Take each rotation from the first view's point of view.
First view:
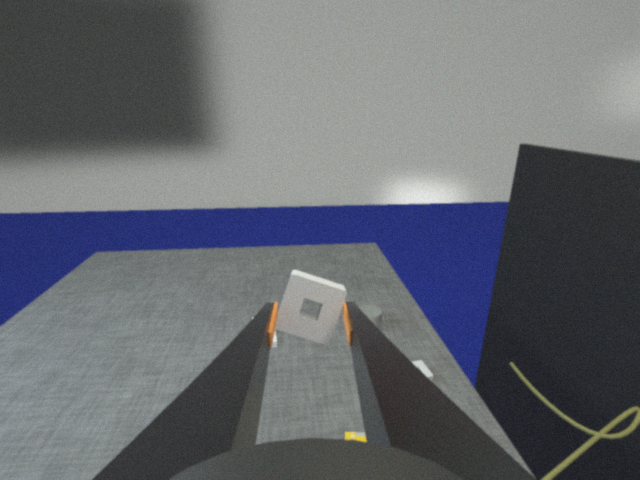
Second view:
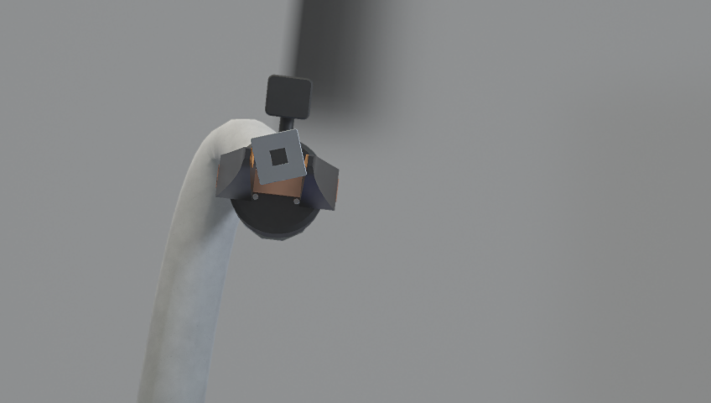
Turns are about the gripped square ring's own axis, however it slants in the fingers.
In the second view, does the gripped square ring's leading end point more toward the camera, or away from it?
toward
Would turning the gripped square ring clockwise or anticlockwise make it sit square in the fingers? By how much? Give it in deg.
19° anticlockwise
